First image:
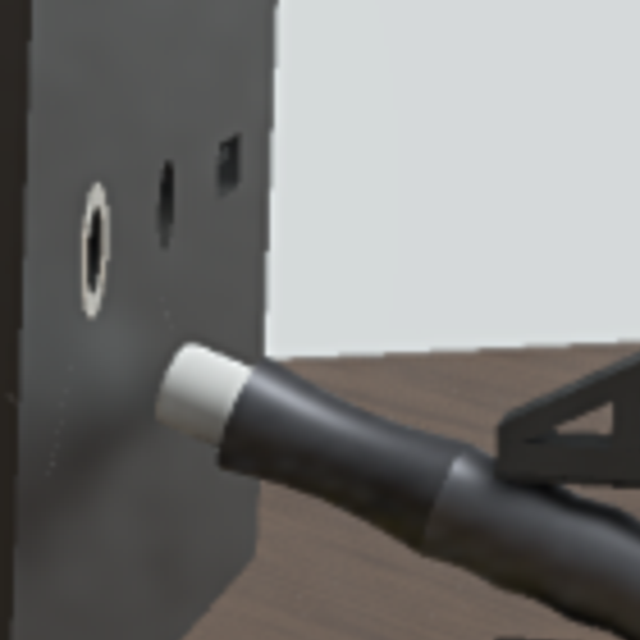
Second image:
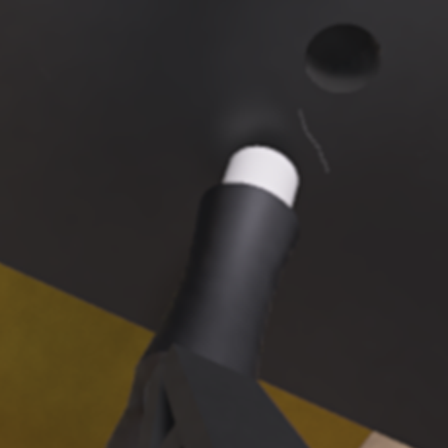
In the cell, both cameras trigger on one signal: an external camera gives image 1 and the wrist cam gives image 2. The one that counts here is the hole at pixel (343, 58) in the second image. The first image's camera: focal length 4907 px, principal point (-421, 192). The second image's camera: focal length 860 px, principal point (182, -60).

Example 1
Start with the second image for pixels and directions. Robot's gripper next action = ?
Tilt the held object's back end 17° right and 10° toward the camera, pivoting on its leading end. Shift the held object 10.3 mm right and 11.3 mm toward the camera. Then guide it straight in.
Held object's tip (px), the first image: (173, 381)
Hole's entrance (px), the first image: (166, 205)
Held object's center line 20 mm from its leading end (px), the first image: (384, 473)
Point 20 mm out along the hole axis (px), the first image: (398, 218)
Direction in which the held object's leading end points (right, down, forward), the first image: [-0.86, -0.37, 0.36]
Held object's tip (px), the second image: (263, 172)
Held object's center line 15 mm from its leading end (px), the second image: (227, 286)
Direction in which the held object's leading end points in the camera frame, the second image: [0.30, -0.50, 0.81]
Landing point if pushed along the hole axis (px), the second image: (263, 165)
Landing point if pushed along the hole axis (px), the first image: (158, 380)

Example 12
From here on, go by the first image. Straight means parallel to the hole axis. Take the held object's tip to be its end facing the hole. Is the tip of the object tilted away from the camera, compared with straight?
Yes

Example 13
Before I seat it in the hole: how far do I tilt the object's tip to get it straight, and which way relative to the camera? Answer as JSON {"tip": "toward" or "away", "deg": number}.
{"tip": "toward", "deg": 5}

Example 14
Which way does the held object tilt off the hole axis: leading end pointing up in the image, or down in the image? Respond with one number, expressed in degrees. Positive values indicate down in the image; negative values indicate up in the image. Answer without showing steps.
-19

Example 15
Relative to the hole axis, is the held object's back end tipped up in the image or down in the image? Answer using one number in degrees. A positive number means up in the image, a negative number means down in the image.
-19
